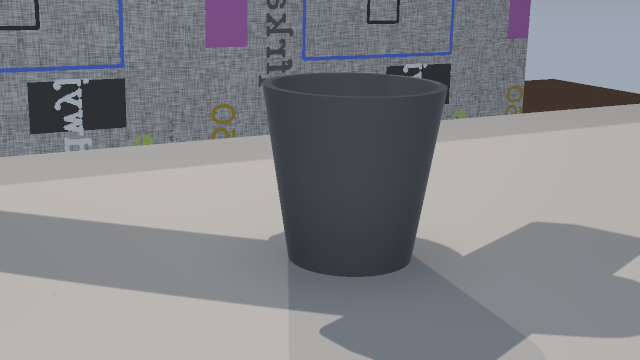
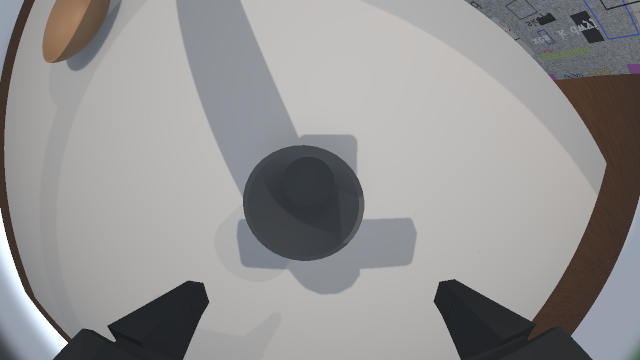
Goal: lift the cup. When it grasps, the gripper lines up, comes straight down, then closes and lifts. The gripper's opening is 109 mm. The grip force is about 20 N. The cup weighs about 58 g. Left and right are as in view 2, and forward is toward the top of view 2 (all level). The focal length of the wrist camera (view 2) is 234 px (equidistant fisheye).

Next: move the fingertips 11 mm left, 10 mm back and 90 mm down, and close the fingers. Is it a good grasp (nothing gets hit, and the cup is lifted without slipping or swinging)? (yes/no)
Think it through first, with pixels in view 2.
Open fingertips: (241, 233) and (374, 234)
Their height above the table: 49 mm
Way in: clear.
The fingers overlap it by 29 mm from their tips.
They meet a corner or a slope.
That's too steep for friction to hold.
Answer: no

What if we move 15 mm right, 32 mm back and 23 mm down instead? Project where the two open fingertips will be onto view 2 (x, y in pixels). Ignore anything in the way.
(255, 312) and (430, 305)

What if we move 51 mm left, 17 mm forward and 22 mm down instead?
(145, 233) and (328, 245)

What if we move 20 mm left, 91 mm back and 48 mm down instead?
(233, 335) and (362, 340)

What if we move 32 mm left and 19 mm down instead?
(172, 264) and (365, 275)
